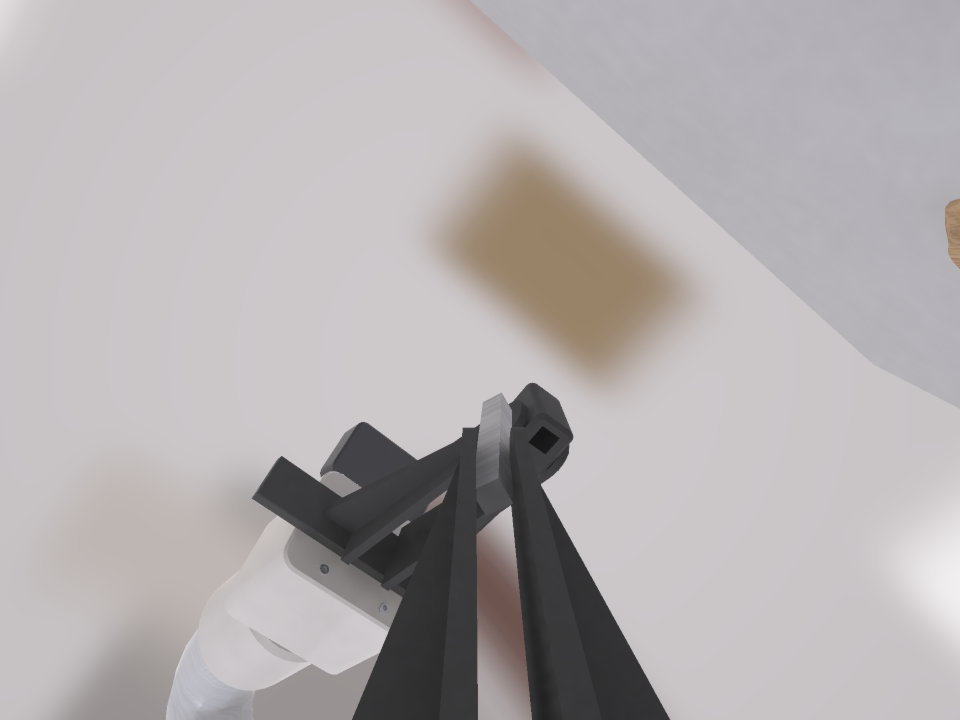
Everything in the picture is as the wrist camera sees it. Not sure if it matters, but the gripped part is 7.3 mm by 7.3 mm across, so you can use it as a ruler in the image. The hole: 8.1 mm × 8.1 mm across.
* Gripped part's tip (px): (497, 406)
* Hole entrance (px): (544, 440)
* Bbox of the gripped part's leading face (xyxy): [482, 392, 511, 419]
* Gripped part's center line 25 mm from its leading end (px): (495, 434)
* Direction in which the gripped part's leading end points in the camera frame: [0.05, -0.26, 0.96]
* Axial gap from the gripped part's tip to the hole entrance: 0.4 cm
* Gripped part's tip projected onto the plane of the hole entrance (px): (496, 401)
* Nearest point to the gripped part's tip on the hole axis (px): (545, 445)

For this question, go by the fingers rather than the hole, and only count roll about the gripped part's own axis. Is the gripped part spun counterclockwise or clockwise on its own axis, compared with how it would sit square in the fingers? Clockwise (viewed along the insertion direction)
Counterclockwise

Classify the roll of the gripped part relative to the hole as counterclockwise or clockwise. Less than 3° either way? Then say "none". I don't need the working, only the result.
Clockwise

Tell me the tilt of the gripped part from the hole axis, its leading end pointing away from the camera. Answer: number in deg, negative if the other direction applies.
4.8

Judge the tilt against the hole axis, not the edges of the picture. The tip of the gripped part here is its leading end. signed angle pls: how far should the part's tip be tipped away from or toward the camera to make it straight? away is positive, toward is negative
-4.8°

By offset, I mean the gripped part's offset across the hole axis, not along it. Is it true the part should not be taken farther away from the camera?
No

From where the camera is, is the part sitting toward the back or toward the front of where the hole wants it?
front
